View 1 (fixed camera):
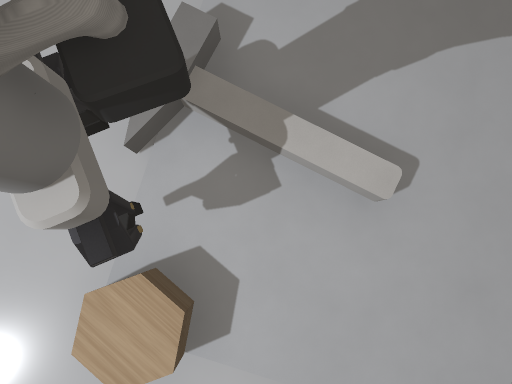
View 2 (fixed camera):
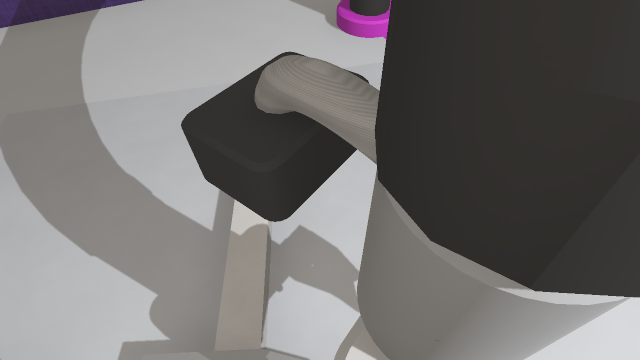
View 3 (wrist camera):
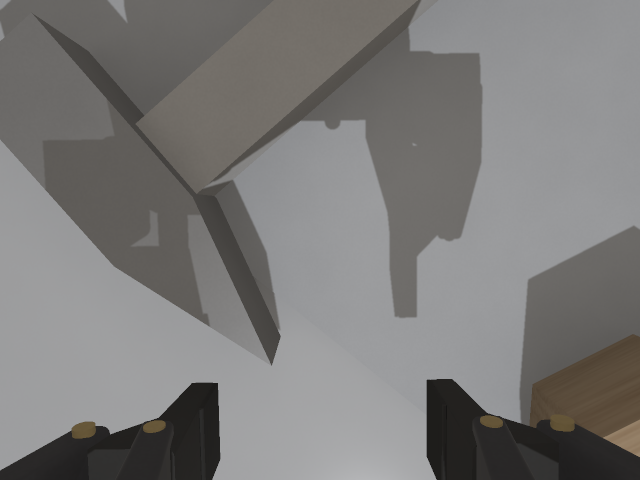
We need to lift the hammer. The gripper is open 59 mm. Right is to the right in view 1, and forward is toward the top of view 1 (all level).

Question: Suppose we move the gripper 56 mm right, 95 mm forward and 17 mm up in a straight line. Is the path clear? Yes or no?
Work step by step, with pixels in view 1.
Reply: Path of the gripper's tip: (110, 171) to (187, 32)
Height above the table: 33 mm to 50 mm
Nothing is in the way.
Answer: Yes
